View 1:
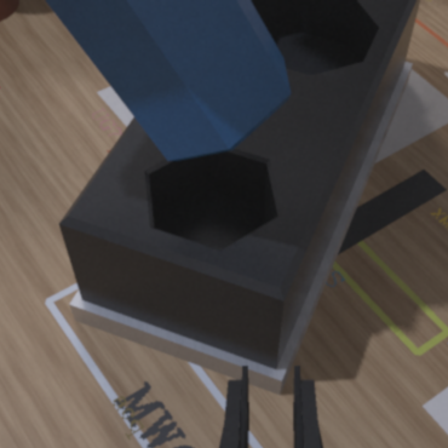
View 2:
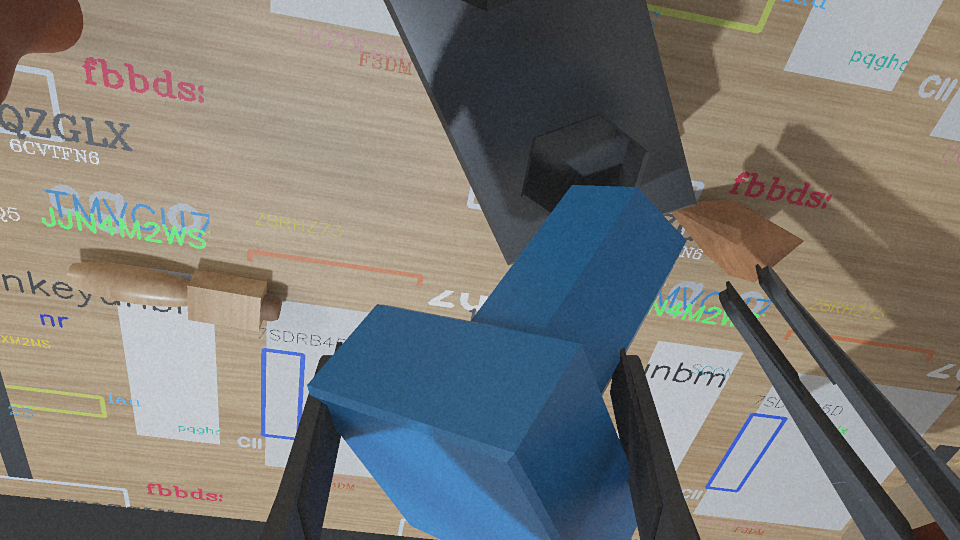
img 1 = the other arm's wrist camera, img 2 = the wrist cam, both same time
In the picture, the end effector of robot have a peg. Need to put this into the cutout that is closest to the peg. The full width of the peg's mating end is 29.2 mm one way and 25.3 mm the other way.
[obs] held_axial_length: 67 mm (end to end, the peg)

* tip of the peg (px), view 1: (230, 113)

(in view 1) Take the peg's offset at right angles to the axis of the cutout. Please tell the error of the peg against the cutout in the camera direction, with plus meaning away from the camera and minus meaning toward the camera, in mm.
-3 mm

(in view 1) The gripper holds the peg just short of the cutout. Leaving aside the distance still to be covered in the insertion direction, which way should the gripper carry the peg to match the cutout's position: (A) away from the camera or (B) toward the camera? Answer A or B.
A
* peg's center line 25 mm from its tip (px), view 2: (567, 315)
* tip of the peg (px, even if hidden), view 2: (621, 231)
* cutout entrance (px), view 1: (212, 192)
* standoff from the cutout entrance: 25 mm
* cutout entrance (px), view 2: (583, 175)
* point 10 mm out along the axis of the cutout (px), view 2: (589, 197)

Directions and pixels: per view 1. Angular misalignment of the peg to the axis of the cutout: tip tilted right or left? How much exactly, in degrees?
31° right

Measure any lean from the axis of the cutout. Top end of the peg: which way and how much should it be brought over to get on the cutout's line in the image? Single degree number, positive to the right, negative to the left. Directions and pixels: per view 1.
31°
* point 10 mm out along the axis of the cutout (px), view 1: (211, 159)

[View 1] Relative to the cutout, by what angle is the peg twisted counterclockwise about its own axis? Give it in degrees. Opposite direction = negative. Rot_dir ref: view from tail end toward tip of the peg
-1
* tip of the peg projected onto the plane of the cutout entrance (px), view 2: (603, 173)

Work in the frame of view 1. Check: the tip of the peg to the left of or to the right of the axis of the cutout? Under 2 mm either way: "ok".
right
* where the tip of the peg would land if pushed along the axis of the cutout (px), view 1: (229, 202)

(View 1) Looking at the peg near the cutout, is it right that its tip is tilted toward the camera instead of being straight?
Yes

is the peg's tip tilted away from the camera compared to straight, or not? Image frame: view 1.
no
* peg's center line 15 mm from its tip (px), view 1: (184, 45)
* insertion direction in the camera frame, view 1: [-0.05, 0.55, 0.83]
